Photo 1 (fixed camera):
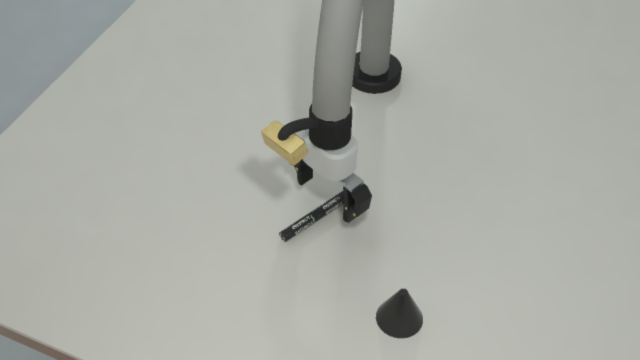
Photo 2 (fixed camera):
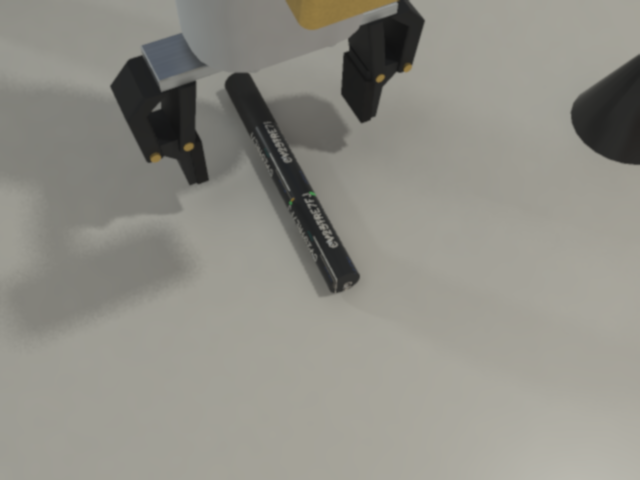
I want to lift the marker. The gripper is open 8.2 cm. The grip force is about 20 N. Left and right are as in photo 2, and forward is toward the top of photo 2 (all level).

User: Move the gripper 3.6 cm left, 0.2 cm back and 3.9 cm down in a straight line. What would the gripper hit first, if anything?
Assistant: The table
